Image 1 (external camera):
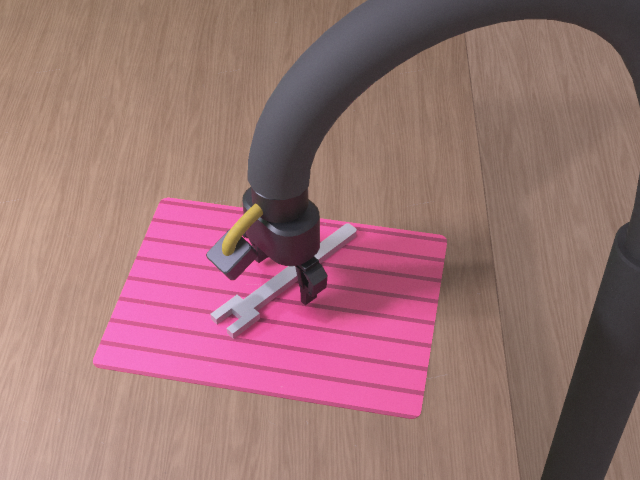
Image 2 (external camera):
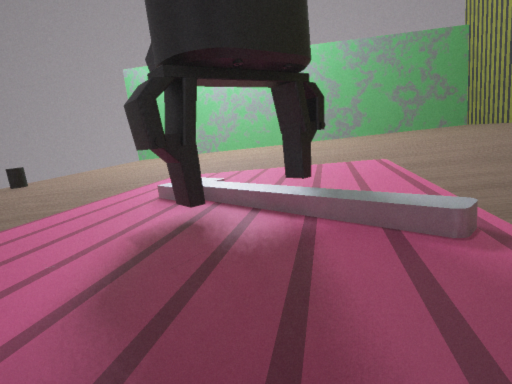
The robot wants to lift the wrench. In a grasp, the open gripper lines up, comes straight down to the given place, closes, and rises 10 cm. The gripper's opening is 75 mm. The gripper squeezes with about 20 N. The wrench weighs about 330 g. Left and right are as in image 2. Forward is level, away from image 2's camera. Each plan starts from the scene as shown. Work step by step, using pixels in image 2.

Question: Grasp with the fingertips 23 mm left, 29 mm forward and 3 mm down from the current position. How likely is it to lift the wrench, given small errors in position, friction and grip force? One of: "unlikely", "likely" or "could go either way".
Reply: Open fingertips: [170, 201] and [260, 180]
Their height above the table: 6 mm
Way in: clear.
The fingers overlap it by 4 mm from their tips.
Width at the pads: 17 mm
Once gripped, the pads press on it head-on.
Weight: about 330 g
Center of mass: [252, 194], 36 mm horizontally from the middle of where it's gripped
The pads can hold that.
Answer: likely

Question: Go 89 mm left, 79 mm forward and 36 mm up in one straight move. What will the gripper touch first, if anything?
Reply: Path of the gripper's tip: [251, 188] to [145, 142]
Height above the table: 9 mm to 45 mm
Nothing is in the way.
Answer: Nothing

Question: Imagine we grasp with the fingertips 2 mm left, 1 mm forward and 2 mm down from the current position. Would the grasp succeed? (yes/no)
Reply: Open fingertips: [196, 205] and [291, 180]
Their height above the table: 7 mm
Way in: clear.
The fingers overlap it by 3 mm from their tips.
Width at the pads: 17 mm
Once gripped, the pads press on it head-on.
Weight: about 330 g
Center of mass: [252, 194], 1 mm horizontally from the middle of where it's gripped
The pads can hold that.
Answer: yes

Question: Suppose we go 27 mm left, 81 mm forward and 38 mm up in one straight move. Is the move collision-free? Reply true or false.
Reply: Path of the gripper's tip: [251, 188] to [217, 132]
Height above the table: 9 mm to 47 mm
Nothing is in the way.
Answer: true

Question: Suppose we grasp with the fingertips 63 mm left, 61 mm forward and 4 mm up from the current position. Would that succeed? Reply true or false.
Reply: Open fingertips: [128, 188] and [214, 172]
Their height above the table: 13 mm
Way in: clear.
Between the pads: nothing. They close 3 mm short of it.
Answer: false
